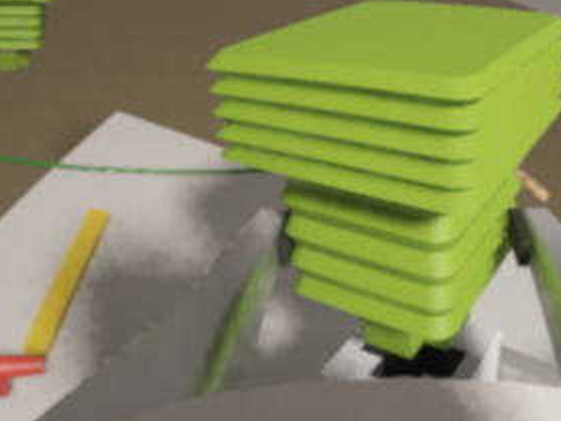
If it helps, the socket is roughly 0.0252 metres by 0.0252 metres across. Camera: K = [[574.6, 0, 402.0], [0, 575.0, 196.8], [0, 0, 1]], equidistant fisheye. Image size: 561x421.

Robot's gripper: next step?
It's lined up and straight, so guide it straight in.
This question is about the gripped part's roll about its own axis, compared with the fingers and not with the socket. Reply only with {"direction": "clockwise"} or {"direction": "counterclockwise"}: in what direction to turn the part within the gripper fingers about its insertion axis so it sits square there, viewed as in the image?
{"direction": "counterclockwise"}
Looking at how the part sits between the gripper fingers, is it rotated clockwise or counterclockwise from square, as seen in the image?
Clockwise
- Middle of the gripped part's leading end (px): (413, 321)
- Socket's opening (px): (413, 351)
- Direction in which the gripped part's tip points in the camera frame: [0.03, 0.88, 0.48]
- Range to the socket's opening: 14.8 cm
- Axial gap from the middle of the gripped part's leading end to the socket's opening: 10.4 mm
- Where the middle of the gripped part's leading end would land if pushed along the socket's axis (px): (413, 351)
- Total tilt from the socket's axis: 0 degrees
